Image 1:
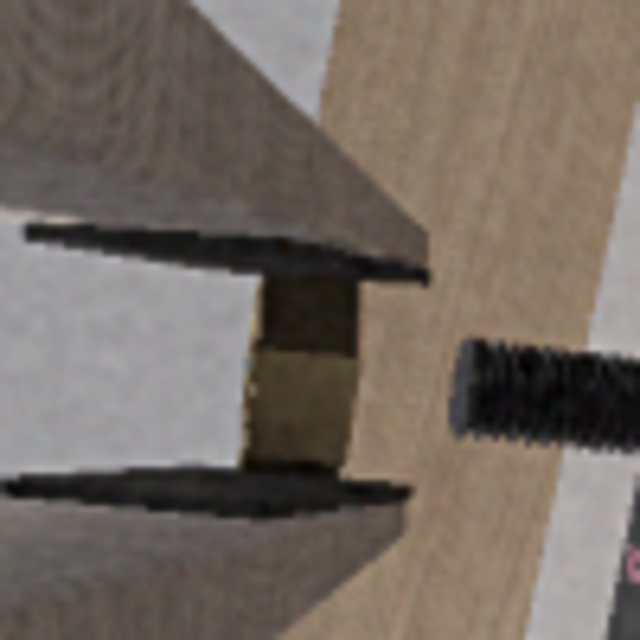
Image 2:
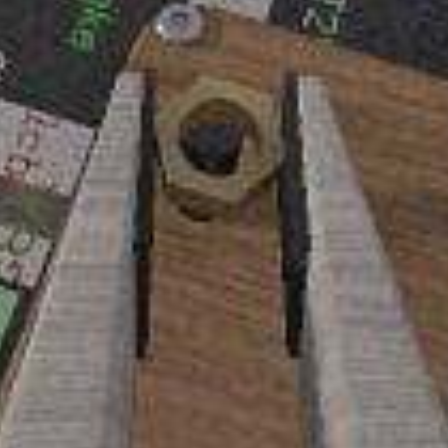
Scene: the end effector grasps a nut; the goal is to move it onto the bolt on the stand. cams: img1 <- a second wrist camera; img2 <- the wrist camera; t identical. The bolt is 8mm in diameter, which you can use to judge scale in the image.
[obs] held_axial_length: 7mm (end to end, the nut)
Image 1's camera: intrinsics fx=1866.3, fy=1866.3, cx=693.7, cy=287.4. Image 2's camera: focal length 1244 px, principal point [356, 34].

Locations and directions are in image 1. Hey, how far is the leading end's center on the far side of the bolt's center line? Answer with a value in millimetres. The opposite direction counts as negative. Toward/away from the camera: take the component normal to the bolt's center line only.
-7.5
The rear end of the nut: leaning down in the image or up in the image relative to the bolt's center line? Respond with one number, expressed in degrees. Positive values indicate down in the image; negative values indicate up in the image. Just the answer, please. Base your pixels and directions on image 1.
1
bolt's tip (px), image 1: [459, 387]
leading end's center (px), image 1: [349, 381]
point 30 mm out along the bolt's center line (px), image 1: [35, 339]
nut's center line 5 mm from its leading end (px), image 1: [276, 374]
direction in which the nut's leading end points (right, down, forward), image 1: [0.96, 0.11, 0.27]
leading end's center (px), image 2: [216, 159]
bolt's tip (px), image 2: [215, 123]
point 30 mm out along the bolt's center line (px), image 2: [235, 19]
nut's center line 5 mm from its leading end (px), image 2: [218, 143]
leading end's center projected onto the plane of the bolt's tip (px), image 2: [211, 183]
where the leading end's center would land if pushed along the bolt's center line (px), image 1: [477, 395]
